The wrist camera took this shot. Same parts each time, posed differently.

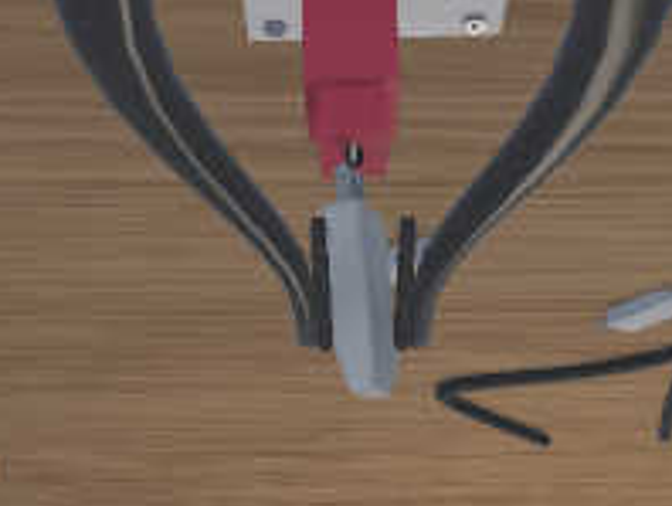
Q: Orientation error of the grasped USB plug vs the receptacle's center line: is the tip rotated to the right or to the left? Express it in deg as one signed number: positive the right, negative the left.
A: -4
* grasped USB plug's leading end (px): (348, 171)
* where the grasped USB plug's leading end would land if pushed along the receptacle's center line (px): (347, 151)

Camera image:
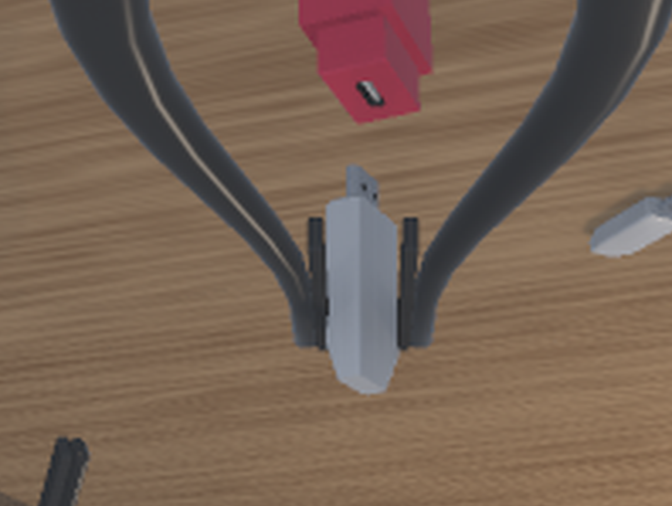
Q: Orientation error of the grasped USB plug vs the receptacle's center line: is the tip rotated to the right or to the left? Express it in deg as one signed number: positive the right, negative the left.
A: 2
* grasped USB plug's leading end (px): (362, 174)
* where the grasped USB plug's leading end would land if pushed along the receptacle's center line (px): (360, 127)

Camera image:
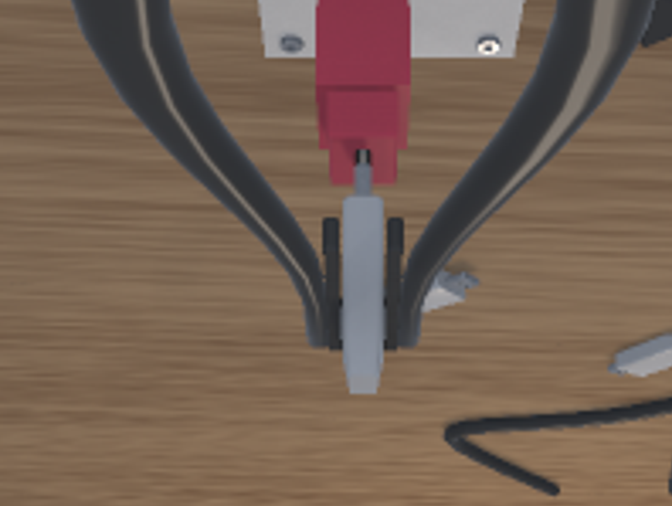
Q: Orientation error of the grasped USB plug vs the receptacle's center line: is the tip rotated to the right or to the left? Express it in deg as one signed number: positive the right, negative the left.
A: 0
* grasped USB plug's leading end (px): (363, 174)
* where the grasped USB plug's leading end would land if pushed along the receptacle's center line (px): (363, 161)

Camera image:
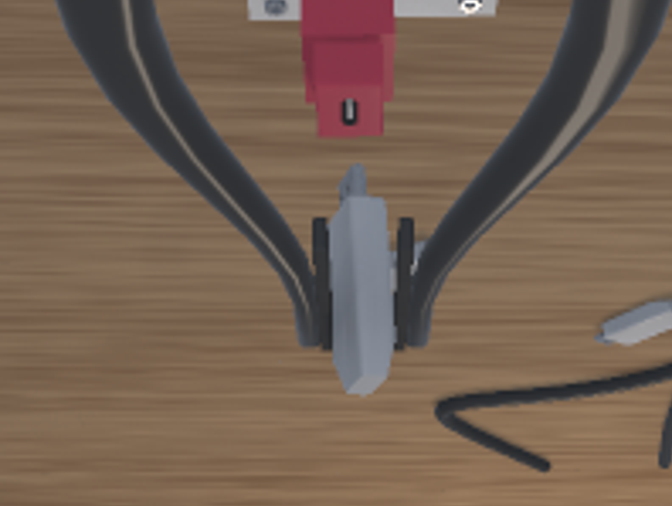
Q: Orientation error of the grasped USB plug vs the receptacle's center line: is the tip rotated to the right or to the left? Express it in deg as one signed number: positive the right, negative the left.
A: -2
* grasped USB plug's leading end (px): (351, 175)
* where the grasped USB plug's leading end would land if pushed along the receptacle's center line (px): (349, 112)

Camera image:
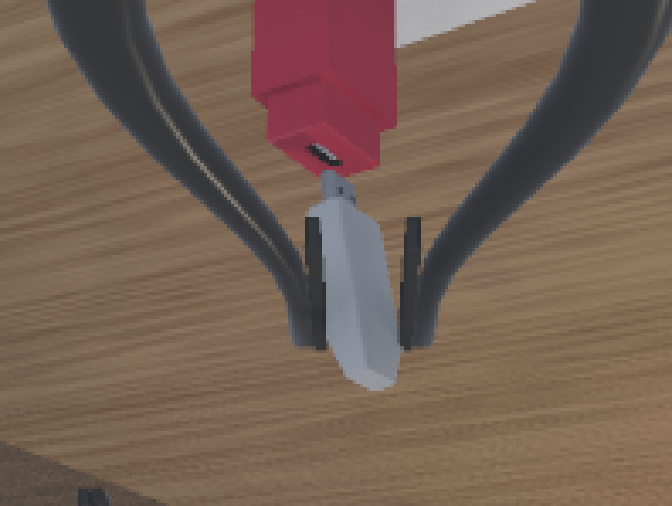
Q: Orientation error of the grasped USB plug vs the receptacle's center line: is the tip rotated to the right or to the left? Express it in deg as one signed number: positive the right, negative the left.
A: -8
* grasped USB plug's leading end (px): (337, 180)
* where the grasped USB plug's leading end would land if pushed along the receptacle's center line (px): (337, 164)

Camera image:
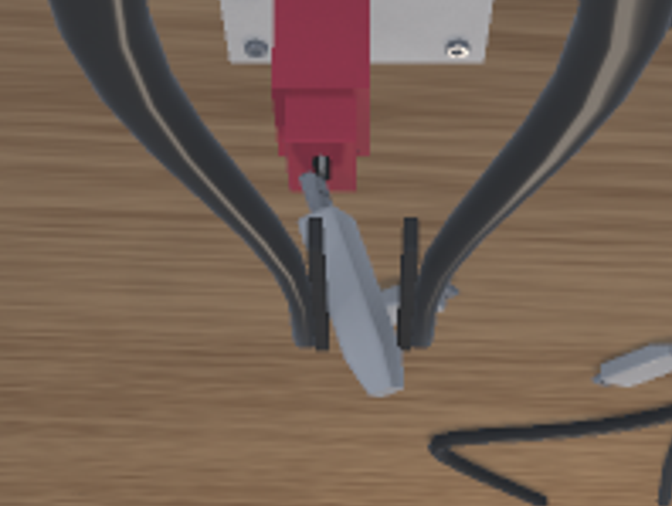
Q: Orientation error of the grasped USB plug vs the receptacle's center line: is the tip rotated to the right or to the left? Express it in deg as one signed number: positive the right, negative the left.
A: -20
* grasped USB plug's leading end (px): (311, 177)
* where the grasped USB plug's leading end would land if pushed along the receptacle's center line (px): (311, 170)

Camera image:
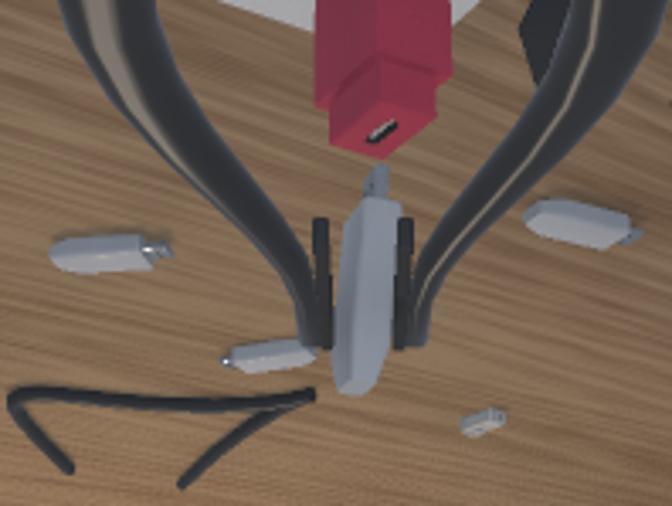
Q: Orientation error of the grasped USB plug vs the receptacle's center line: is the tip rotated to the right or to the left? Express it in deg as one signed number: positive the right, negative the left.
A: 5
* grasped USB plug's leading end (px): (376, 173)
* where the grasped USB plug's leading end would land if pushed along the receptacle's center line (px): (376, 111)

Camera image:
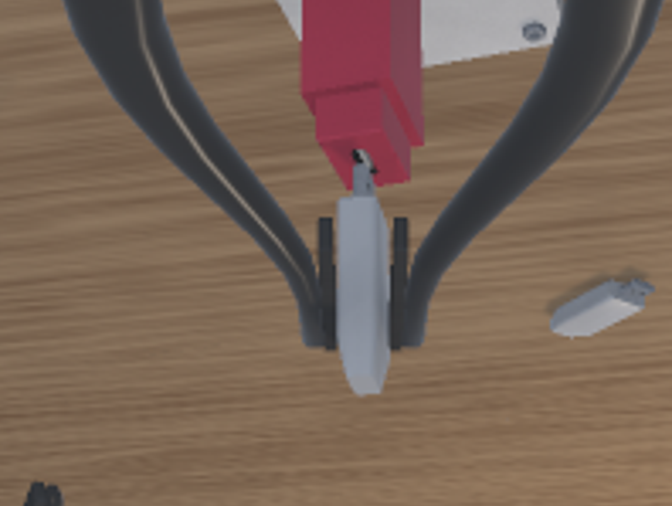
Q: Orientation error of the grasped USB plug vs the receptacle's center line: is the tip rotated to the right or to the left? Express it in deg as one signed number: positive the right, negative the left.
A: 0
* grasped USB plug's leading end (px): (363, 174)
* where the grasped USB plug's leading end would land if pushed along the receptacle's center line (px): (363, 162)
